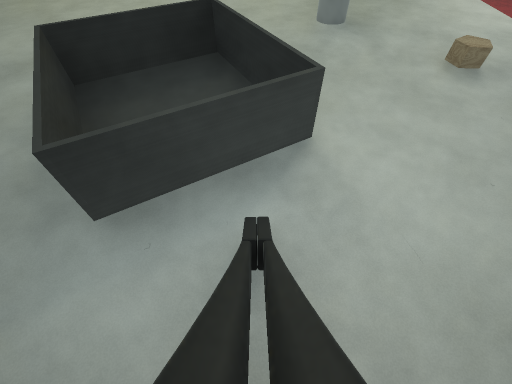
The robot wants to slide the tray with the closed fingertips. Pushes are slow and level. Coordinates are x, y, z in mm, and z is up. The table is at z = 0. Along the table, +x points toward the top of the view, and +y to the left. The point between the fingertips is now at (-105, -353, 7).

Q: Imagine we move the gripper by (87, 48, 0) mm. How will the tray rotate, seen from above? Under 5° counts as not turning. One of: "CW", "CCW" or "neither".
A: neither
